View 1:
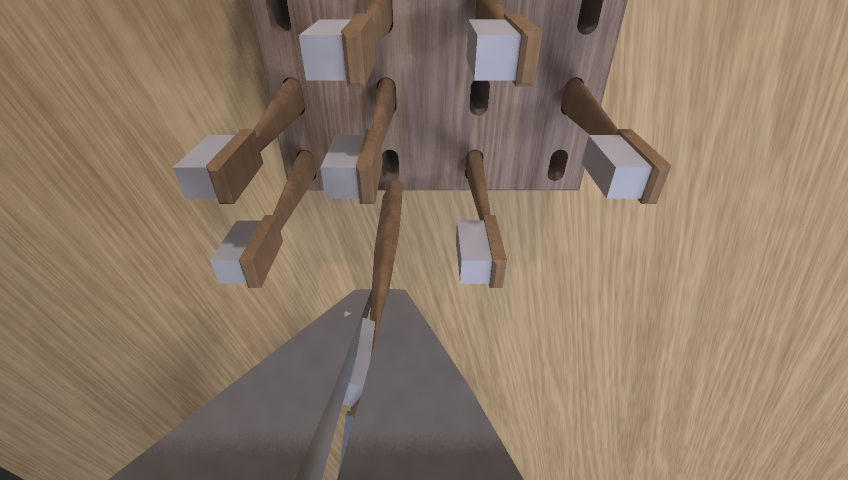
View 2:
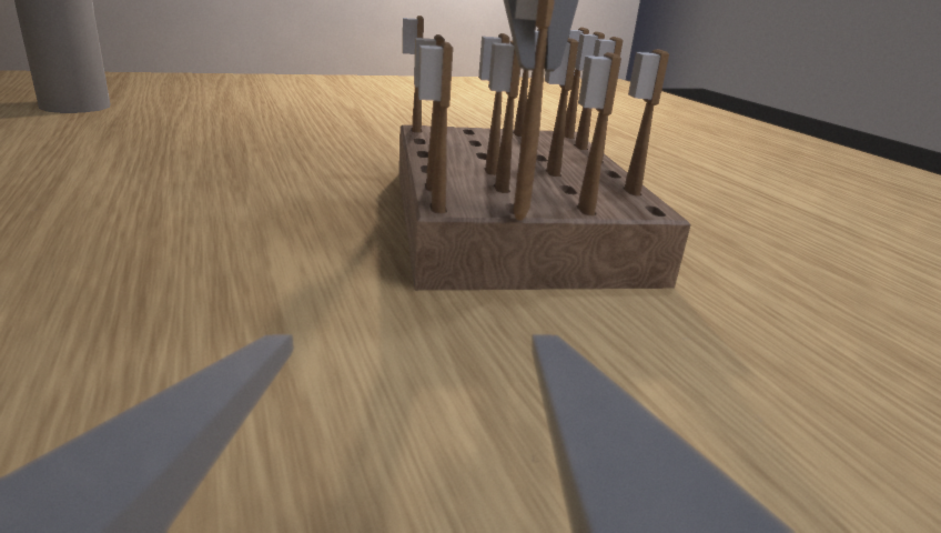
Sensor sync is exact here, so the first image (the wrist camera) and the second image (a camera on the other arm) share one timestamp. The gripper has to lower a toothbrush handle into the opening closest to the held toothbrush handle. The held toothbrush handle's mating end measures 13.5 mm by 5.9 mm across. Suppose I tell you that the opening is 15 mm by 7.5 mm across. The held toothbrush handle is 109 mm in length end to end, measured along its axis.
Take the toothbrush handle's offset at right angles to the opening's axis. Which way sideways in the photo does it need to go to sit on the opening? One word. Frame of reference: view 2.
left
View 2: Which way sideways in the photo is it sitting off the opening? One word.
right
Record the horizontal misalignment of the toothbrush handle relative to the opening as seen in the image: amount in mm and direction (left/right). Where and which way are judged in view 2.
3.7 mm right
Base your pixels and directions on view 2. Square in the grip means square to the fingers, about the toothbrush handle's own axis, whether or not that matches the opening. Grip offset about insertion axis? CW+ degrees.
+28.5°
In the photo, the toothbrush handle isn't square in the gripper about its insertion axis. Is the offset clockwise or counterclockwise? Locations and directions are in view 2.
Clockwise
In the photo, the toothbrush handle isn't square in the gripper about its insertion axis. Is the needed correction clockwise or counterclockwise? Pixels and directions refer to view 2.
Counterclockwise
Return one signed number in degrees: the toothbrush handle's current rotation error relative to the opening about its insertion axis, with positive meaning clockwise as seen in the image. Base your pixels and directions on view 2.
28.5
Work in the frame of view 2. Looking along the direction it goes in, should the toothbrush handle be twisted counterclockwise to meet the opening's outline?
Yes.
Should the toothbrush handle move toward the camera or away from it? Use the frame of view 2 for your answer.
away
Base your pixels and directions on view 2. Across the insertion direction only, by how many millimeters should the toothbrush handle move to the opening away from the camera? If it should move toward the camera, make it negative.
+10.5 mm
